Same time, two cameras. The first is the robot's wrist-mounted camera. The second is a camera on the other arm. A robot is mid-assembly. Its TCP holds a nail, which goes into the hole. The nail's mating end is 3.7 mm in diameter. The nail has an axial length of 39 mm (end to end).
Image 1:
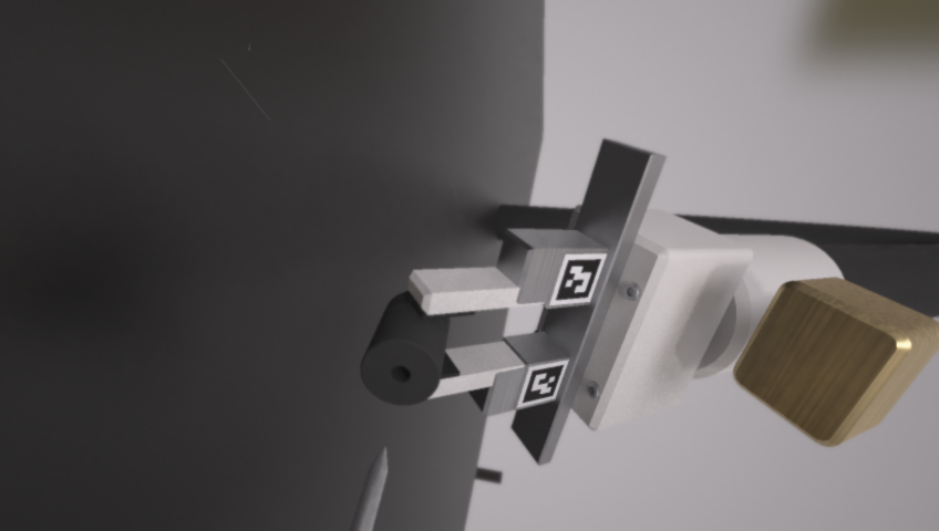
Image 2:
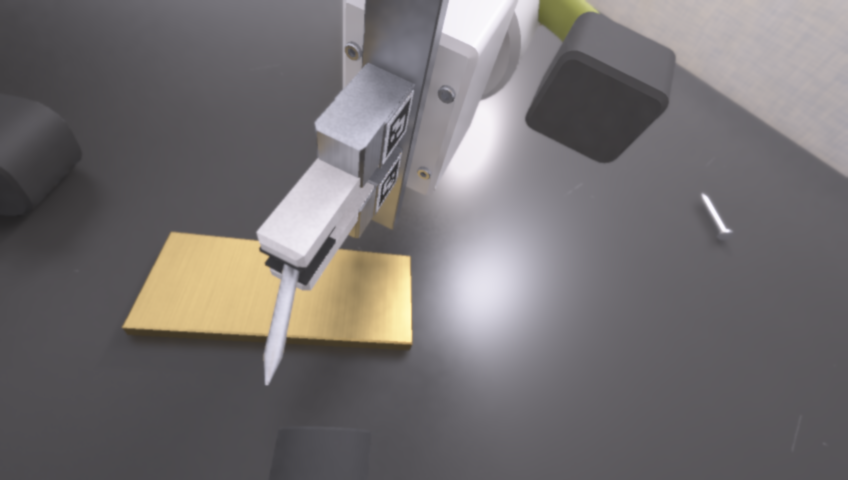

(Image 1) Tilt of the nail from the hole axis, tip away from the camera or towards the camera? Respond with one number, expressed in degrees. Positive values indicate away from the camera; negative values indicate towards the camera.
0.0

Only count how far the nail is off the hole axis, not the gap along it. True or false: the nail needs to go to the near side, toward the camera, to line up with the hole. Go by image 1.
True

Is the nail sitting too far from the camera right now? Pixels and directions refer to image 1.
Yes
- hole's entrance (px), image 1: x=400, y=374
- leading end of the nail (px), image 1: x=384, y=447
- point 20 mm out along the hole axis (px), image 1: x=377, y=447
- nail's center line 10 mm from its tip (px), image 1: x=372, y=489
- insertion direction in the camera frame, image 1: [0.04, -0.38, 0.92]
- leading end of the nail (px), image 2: x=266, y=385
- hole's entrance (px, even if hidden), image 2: x=326, y=429
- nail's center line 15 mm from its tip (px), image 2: x=282, y=313
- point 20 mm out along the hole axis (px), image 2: x=339, y=327
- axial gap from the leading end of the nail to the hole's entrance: 7.8 mm
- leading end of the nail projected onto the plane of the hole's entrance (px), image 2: x=257, y=428
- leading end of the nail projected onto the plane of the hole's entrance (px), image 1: x=392, y=421
